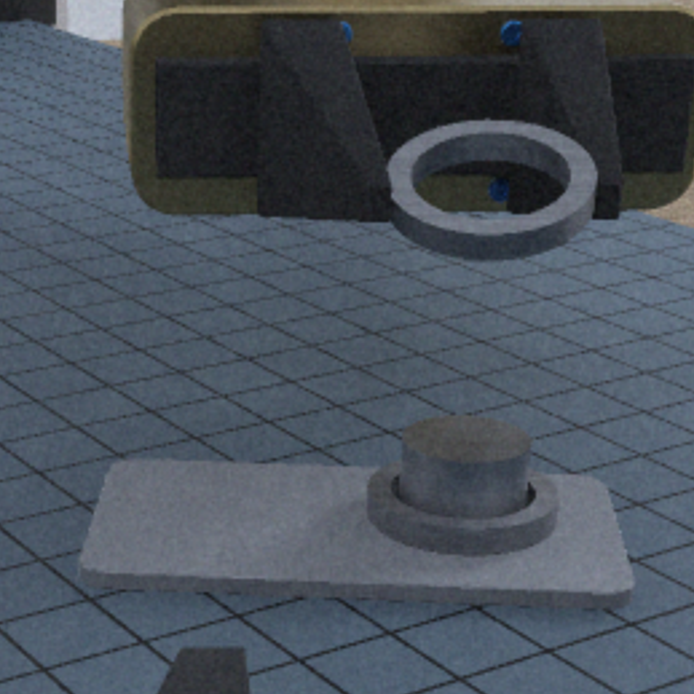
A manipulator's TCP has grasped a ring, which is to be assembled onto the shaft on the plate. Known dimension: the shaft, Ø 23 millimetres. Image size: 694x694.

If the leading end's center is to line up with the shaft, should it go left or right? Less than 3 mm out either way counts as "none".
none
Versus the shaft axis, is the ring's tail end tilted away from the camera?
no
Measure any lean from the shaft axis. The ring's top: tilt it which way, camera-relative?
Away from the camera.
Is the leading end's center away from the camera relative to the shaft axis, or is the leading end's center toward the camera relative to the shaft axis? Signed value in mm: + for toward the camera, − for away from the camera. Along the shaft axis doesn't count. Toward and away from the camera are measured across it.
4
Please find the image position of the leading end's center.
[489, 202]
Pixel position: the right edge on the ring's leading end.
[594, 204]
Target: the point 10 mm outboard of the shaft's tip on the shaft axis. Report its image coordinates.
[470, 385]
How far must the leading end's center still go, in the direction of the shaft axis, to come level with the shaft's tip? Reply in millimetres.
44 mm
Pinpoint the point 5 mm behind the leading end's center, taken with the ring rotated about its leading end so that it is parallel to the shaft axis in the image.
[491, 172]
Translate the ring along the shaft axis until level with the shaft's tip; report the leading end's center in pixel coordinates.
[470, 445]
